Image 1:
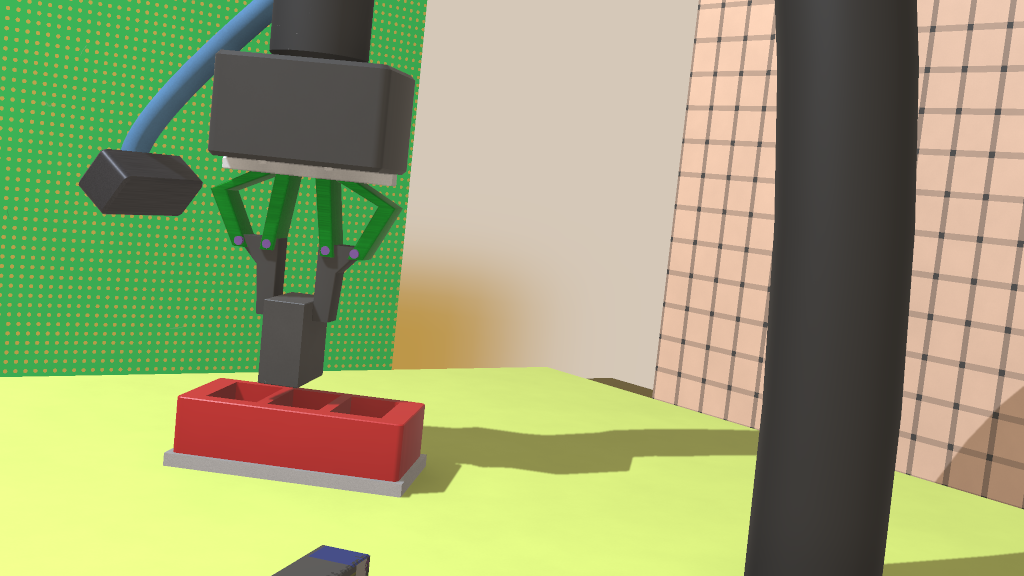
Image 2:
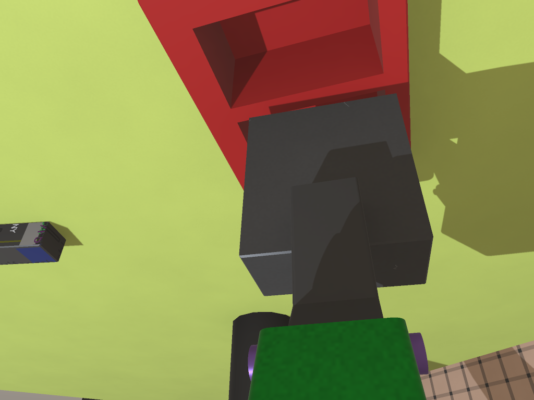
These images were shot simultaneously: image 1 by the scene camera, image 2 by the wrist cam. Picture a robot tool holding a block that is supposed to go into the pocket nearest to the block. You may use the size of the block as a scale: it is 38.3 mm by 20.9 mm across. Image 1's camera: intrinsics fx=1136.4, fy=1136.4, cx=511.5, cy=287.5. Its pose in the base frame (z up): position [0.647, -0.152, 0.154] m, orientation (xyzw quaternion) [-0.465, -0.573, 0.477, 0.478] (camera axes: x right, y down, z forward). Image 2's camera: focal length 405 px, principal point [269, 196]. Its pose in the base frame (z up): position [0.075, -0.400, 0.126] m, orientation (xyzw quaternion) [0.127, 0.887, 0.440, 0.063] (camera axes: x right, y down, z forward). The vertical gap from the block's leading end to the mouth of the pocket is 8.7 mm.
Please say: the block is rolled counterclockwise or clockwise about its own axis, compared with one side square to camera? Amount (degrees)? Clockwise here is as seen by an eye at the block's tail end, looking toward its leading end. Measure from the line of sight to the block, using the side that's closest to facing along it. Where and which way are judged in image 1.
Clockwise, 19°
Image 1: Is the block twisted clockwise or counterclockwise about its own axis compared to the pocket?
Clockwise
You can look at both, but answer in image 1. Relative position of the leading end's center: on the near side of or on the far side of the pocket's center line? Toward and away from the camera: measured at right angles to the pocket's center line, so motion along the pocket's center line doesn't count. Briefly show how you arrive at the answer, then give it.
Image 1: leading end at [291, 379], pocket at [305, 399]
Image 2: leading end at [325, 133], pocket at [316, 137]
Let g be the gap along the axis, d the offset away from image 1's camera, and s the offset to the right in image 1
s ≈ -8.3 mm
In image 1 it looks 9.7 mm out along the axis: 0.98 g + 0.2 d = 9.7
In image 2 it looks 2.4 mm across the axis (right is positive): 0.92 d + 0.39 s = 2.4
Solving: g = 8.6 mm, d = 6.1 mm
Answer: Far side
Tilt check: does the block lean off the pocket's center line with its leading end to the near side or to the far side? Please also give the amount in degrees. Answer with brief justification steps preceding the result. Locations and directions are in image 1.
If it were straight, the block would be seen about 79° from end-on
It's seen about 78° from end-on
Its tail end leans 79 - 78 = 1° to the near side, so its leading end points to the far side
Answer: Far side, 1°
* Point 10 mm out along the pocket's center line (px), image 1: [307, 380]
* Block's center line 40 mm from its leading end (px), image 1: [297, 302]
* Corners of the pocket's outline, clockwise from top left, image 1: [267, 403], [293, 389], [341, 395], [318, 410]
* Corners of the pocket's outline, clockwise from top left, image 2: [237, 122], [385, 89], [390, 151], [262, 176]
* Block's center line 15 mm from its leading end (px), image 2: [328, 174]
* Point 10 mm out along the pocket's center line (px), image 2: [319, 161]
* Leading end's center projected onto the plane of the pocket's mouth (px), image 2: [322, 112]
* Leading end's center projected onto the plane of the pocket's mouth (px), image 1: [289, 395]
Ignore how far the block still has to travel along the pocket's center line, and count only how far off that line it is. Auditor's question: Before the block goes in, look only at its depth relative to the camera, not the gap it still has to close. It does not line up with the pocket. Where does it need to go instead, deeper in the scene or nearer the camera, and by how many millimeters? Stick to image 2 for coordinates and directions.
Deeper in the scene, 10.0 mm
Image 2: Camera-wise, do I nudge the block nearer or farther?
farther
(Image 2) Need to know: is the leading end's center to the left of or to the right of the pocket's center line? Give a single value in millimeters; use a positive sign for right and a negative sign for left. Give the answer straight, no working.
2.6
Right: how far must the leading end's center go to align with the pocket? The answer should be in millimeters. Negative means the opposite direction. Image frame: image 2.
-2.6
